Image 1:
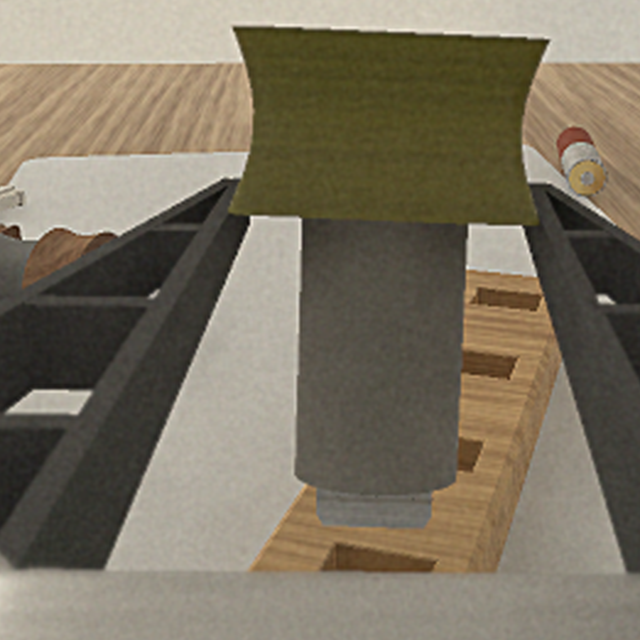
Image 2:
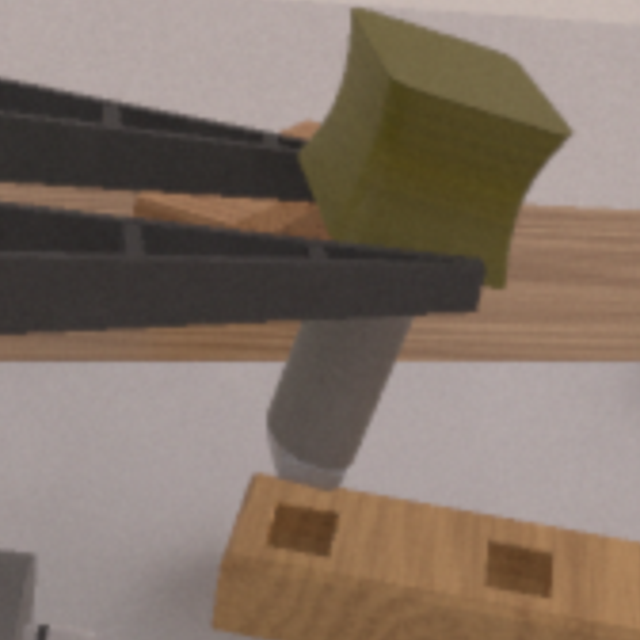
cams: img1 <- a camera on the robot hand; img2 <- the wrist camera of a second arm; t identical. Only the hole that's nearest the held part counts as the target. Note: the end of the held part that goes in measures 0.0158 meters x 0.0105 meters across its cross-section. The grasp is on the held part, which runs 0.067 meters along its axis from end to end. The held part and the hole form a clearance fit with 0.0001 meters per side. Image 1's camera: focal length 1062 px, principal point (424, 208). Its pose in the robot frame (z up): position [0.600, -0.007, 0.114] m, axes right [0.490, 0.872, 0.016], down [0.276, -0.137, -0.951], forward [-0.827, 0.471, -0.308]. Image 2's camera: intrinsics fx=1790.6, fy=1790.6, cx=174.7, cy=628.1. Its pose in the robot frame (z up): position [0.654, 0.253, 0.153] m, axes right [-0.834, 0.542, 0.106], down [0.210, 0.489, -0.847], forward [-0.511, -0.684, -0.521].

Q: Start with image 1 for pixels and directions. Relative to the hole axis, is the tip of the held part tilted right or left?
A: left

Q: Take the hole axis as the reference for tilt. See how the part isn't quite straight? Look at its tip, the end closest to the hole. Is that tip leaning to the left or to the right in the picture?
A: Left

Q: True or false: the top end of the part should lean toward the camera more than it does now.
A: True

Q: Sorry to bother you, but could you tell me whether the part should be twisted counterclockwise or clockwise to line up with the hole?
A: Clockwise

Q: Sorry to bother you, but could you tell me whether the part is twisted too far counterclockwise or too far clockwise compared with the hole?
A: Counterclockwise

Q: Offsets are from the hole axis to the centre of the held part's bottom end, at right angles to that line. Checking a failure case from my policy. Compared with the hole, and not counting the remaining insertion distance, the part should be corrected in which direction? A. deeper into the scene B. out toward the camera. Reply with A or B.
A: A

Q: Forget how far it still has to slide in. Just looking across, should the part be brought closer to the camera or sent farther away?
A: farther away
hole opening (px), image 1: (375, 572)
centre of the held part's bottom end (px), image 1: (374, 514)
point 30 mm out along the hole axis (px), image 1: (375, 390)
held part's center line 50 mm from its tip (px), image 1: (387, 163)
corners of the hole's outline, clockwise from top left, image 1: (335, 542), (436, 560), (418, 605), (311, 586)
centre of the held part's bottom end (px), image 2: (298, 465)
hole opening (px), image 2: (302, 528)
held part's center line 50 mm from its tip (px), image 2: (413, 178)
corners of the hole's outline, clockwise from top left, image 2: (277, 501), (339, 512), (328, 556), (263, 544)
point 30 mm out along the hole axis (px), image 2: (329, 361)
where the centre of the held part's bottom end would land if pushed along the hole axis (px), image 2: (288, 527)
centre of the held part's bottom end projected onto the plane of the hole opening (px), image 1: (373, 582)

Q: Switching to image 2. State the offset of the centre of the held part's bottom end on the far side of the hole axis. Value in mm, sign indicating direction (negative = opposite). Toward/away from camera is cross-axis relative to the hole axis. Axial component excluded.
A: -0.4
